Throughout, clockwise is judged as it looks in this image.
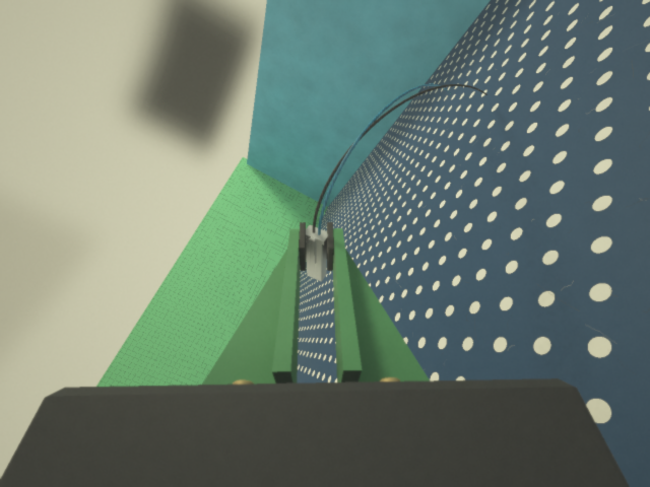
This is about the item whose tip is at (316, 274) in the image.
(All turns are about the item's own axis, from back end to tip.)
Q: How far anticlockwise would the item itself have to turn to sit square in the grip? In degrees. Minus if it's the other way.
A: 29
